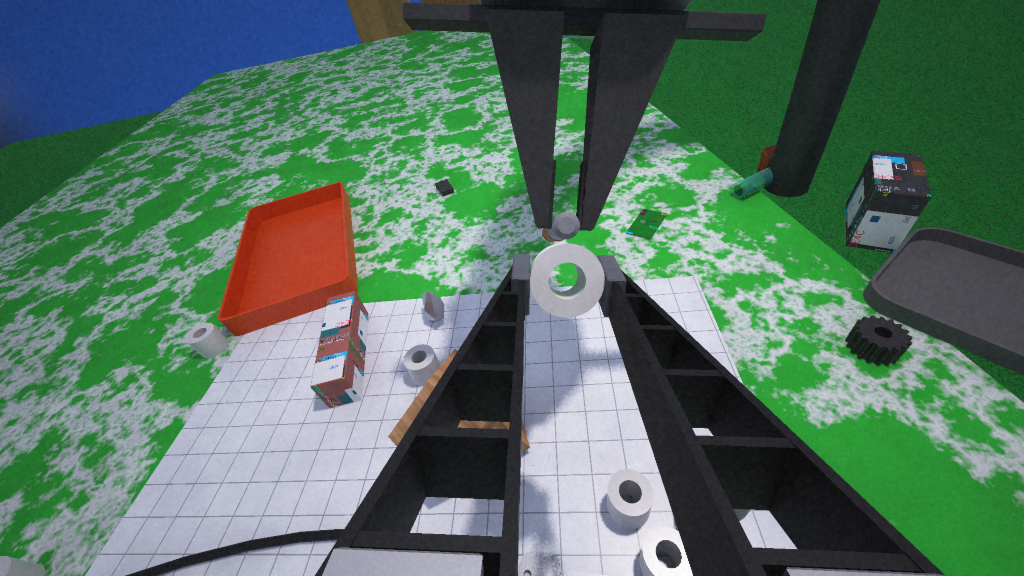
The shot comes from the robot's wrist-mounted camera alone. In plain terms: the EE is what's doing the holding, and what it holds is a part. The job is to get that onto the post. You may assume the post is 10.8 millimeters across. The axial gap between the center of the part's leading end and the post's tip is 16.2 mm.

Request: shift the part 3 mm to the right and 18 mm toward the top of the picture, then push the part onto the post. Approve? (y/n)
Yes. It's already straight, so go ahead.
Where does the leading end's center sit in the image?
x=561, y=275
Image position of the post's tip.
x=566, y=225
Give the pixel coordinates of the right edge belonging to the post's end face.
x=575, y=225
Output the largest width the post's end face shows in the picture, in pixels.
18 px
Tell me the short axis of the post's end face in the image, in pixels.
17 px
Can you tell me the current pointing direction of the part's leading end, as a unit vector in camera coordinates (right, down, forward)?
[0.04, -0.11, 0.99]
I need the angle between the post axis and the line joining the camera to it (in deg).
6 degrees
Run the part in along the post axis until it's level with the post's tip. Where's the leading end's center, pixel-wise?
x=558, y=272
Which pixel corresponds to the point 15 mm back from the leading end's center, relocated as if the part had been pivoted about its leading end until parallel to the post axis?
x=565, y=279
